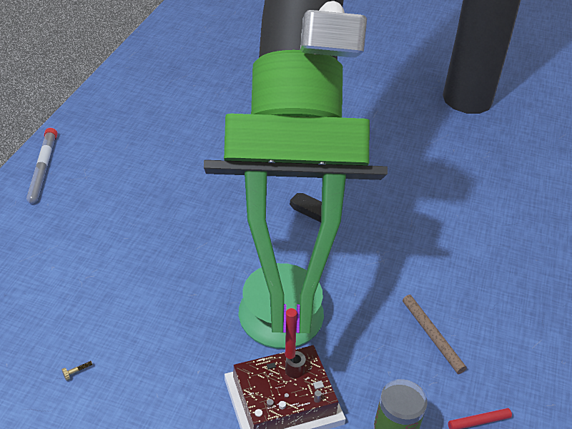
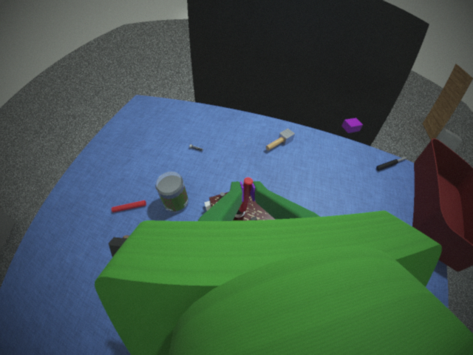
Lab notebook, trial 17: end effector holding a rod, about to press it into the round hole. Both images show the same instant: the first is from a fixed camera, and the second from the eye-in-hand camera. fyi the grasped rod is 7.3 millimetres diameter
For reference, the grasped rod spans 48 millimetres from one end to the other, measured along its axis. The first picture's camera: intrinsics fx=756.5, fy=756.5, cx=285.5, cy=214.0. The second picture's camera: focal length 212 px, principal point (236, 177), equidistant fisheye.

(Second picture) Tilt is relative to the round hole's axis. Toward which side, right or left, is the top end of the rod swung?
right
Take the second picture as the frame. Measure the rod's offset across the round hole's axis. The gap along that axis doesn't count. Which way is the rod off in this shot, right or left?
It's off to the right.
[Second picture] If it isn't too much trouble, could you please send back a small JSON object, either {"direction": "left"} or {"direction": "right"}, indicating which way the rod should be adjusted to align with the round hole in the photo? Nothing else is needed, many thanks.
{"direction": "left"}
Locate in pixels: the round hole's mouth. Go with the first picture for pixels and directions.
(295, 358)
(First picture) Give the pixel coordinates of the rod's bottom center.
(290, 355)
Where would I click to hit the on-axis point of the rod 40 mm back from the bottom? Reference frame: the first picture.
(291, 319)
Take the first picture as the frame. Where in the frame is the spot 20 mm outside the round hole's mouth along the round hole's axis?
(297, 342)
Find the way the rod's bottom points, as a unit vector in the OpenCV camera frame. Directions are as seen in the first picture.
[-0.01, 0.73, 0.69]
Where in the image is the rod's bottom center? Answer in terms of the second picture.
(242, 209)
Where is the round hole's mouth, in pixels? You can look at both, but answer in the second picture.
(237, 211)
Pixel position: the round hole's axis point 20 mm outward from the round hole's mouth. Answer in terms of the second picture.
(238, 201)
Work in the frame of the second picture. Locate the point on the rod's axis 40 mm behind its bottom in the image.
(247, 186)
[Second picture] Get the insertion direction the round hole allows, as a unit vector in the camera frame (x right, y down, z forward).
[-0.03, 0.60, 0.80]
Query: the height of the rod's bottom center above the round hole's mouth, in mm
4.2 mm
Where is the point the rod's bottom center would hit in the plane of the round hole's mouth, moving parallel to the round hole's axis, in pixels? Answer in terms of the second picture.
(242, 211)
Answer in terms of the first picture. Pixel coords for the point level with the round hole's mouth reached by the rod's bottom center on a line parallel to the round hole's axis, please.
(289, 358)
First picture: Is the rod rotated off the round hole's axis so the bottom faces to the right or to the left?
Right
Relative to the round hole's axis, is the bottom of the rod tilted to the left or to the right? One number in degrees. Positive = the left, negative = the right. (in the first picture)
-2
